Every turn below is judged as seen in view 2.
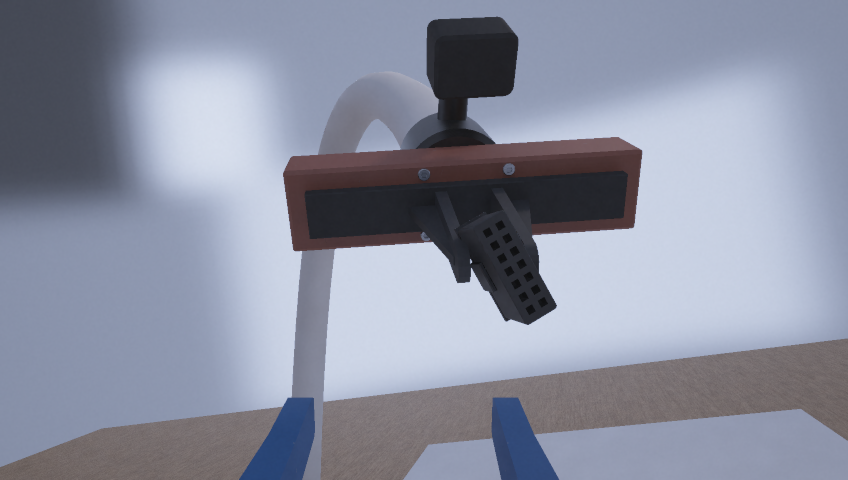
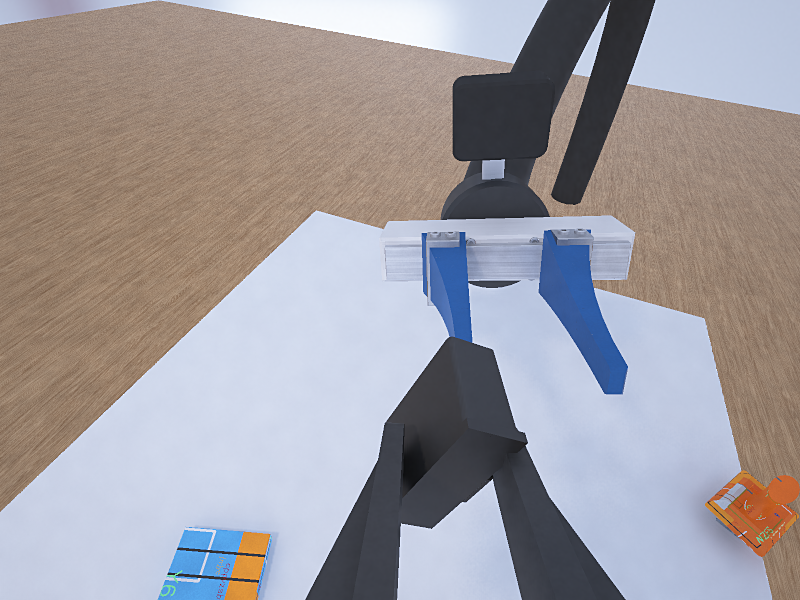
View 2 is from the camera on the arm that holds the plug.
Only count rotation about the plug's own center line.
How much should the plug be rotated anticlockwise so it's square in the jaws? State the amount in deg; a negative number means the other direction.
25.5

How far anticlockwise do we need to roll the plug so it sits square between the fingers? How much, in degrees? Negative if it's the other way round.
25.5
